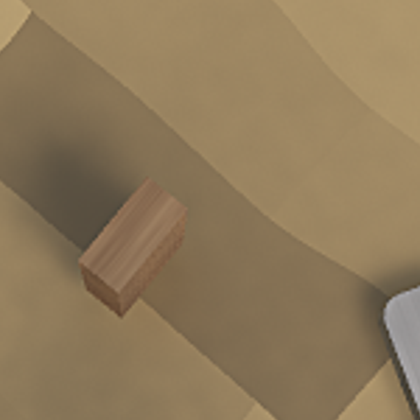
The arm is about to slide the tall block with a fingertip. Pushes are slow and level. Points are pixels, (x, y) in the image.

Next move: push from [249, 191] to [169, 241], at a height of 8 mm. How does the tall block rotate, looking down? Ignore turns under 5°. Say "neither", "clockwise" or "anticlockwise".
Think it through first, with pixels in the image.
In the image, it goes mostly left.
The center of mass is at [133, 251]. Projected to the push's height, it's at [134, 263].
The push's line passes through the center of mass.
Pushing left, through the center of mass, slides it with almost no turn.
Answer: neither
